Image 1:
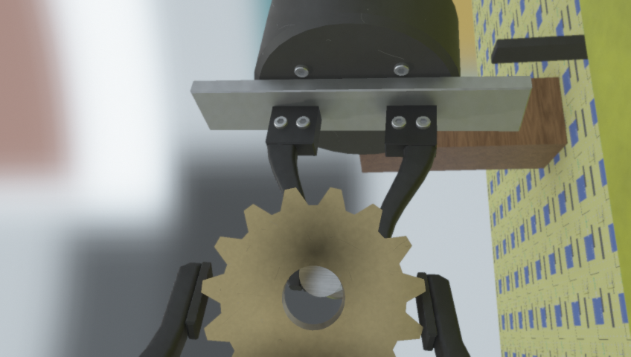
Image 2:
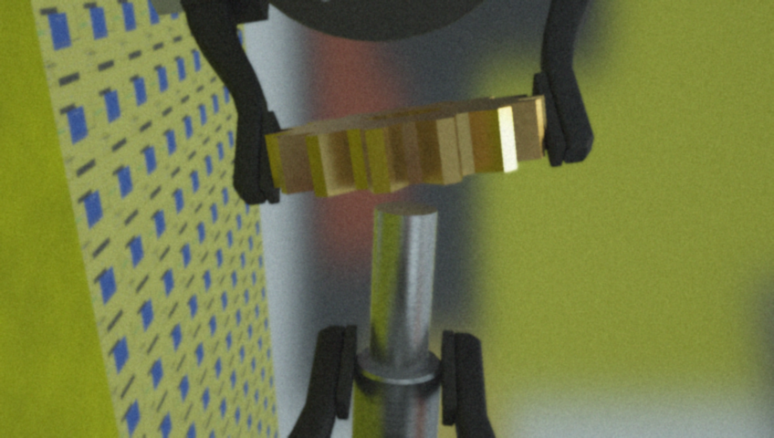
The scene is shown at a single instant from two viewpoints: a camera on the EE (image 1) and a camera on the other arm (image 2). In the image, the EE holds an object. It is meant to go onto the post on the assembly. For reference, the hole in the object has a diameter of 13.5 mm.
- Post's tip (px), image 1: x=320, y=274
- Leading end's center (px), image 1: x=313, y=294
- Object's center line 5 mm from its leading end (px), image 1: x=313, y=296
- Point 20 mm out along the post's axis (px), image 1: x=304, y=276
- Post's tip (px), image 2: x=406, y=208
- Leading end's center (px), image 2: x=409, y=165
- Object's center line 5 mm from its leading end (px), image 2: x=406, y=137
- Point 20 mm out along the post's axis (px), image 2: x=412, y=90
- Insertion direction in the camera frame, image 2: [-0.04, 0.97, 0.24]
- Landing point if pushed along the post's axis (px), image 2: x=407, y=203
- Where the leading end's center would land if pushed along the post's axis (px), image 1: x=318, y=292

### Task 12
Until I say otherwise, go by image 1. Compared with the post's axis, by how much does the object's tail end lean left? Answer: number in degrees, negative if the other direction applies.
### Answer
-10

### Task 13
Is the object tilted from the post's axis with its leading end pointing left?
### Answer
Yes

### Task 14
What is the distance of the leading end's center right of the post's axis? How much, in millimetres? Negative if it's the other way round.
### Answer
-1

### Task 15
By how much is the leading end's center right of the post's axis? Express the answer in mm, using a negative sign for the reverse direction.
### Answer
-1

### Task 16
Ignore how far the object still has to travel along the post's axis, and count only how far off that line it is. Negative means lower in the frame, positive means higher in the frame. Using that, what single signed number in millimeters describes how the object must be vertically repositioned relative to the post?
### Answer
+4 mm

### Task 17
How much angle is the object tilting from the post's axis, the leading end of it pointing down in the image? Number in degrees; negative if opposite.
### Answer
-1

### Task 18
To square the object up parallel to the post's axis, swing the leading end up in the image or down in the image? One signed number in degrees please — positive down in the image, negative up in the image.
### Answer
1

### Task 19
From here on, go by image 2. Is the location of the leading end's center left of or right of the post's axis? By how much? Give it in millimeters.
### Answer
0 mm
